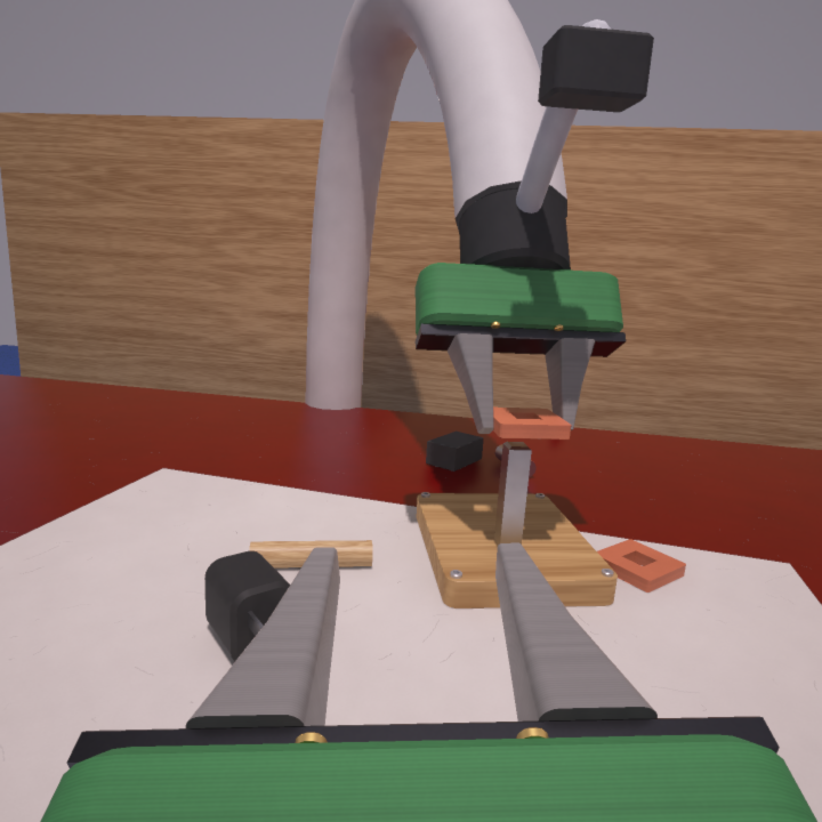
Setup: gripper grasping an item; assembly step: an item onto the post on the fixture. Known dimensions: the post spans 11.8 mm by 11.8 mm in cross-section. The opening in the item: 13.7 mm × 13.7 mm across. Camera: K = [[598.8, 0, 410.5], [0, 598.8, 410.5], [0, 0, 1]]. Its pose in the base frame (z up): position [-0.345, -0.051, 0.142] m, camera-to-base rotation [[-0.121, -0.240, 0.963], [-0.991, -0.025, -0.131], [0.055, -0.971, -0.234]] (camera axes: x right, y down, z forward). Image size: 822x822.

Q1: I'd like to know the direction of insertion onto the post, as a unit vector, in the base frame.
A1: [0.00, 0.00, -1.00]

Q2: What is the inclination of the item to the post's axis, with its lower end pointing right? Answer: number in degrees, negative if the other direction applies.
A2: 0

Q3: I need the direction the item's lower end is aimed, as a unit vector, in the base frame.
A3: [-0.01, 0.00, -1.00]

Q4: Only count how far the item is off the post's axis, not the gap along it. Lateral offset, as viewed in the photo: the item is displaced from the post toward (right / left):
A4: Right

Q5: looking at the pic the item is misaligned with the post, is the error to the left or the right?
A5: to the right

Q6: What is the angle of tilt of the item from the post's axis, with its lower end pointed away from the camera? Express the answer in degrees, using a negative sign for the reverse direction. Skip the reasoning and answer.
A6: 0

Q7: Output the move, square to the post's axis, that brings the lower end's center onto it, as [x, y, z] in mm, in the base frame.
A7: [-2.1, 3.6, 0.0]

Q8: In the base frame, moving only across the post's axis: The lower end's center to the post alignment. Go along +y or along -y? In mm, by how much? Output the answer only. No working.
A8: +y, 3.6 mm

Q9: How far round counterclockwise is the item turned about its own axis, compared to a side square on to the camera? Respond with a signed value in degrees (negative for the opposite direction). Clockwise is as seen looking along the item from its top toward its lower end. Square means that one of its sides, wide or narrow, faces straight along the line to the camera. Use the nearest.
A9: 19

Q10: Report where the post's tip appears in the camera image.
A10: (517, 444)

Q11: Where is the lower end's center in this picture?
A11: (524, 429)

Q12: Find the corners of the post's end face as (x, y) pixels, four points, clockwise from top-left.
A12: (506, 441), (523, 441), (528, 446), (511, 446)

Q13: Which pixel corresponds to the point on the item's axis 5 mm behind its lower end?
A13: (525, 419)

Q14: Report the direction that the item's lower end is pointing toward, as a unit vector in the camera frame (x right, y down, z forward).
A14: [-0.05, 0.97, 0.23]

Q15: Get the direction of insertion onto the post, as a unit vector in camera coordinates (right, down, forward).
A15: [-0.06, 0.97, 0.23]

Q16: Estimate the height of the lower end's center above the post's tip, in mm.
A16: 7.5 mm

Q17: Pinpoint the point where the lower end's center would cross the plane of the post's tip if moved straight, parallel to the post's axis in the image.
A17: (522, 443)

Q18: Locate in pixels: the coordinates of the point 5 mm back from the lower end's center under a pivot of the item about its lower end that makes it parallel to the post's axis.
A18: (525, 419)
